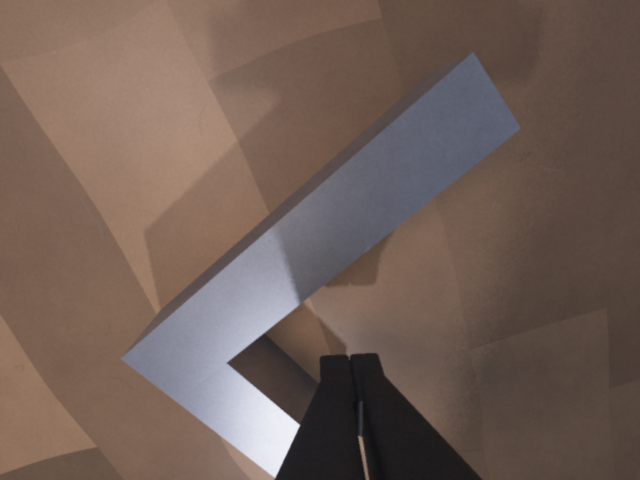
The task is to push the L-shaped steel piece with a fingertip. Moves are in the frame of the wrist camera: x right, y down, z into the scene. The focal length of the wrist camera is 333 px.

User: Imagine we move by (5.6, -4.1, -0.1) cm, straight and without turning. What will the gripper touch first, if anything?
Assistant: Nothing
